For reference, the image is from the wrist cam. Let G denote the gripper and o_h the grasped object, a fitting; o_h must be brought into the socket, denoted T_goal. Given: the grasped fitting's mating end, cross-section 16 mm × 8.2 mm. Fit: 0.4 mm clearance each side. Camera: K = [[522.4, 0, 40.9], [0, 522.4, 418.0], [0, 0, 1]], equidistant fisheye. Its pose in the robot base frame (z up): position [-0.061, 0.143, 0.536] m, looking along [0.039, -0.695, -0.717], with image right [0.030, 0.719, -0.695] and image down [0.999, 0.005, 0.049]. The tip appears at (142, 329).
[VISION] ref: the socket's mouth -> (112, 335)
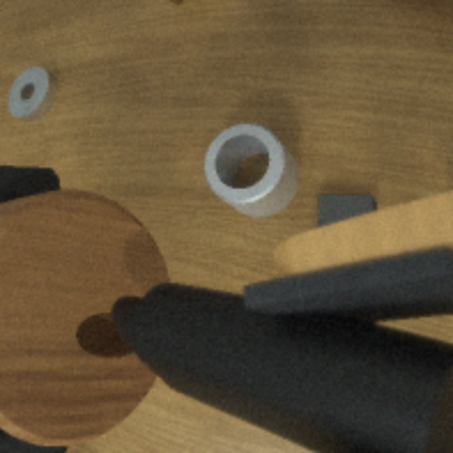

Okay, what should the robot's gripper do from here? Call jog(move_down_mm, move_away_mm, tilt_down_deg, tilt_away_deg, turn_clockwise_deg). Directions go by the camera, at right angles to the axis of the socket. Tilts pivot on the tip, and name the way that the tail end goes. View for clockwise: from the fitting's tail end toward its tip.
jog(2.3, 4.8, -3, 3, -32)

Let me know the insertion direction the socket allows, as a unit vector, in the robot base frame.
[-0.25, -0.93, -0.27]

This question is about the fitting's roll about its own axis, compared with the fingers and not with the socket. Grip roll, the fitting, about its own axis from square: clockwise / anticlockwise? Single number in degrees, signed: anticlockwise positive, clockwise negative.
-31

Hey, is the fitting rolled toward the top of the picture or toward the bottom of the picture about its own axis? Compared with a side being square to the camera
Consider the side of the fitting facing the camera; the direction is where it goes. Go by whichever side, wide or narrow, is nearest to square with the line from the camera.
Up
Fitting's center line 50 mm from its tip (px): (419, 421)
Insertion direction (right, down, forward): [-0.49, -0.26, 0.83]
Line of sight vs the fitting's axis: 38°
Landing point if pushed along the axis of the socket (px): (95, 319)
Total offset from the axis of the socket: 5.3 mm
